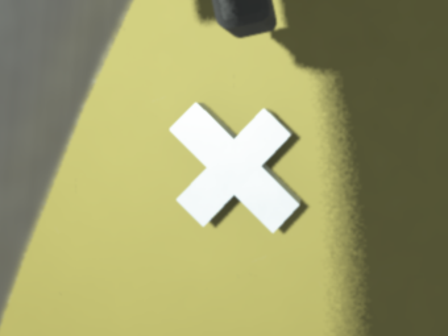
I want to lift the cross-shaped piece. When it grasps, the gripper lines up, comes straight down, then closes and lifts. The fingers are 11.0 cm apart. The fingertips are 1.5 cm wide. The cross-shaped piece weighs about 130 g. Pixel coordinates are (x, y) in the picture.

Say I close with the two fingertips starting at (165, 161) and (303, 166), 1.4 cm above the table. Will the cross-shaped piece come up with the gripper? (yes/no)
yes
